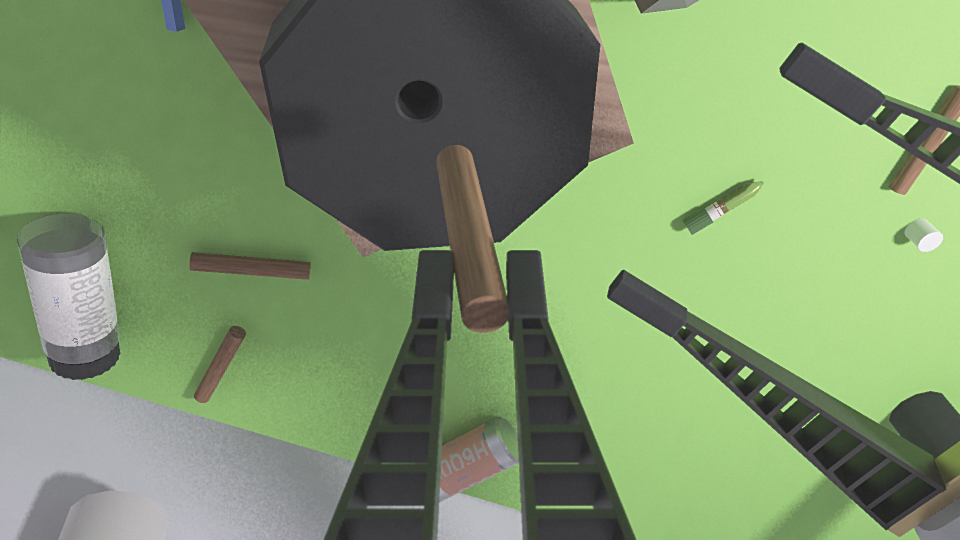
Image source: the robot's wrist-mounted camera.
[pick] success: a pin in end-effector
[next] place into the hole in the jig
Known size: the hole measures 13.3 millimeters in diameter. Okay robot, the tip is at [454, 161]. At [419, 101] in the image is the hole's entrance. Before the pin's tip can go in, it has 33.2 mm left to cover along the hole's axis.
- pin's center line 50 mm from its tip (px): [476, 269]
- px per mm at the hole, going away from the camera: 2.9
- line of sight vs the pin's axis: 30.0 deg
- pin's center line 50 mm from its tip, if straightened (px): [473, 269]
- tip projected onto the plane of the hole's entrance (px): [445, 110]
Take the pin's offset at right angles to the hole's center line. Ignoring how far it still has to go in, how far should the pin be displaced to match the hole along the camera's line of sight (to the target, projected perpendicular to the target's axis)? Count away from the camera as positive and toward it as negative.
-4.1 mm
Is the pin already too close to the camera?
No
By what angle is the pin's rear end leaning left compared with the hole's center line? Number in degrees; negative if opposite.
-0.8
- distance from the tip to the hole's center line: 9.1 mm
